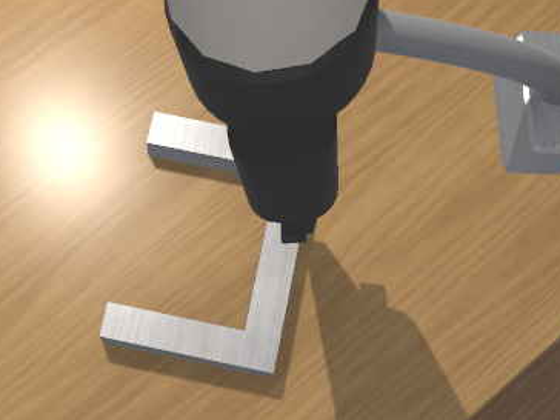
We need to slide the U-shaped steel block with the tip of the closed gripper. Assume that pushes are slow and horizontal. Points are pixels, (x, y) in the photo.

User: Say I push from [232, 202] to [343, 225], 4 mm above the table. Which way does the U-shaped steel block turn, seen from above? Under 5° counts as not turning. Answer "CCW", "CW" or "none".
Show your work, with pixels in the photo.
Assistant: In the photo, it goes mostly right.
The center of mass is at [233, 247].
The push's line passes above the center of mass.
Pushing right, above the center of mass, turns it clockwise.
Answer: CW
